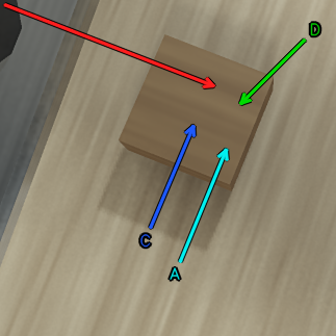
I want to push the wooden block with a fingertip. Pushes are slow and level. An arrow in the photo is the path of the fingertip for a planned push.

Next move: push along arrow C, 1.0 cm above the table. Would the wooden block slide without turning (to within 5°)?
Yes.
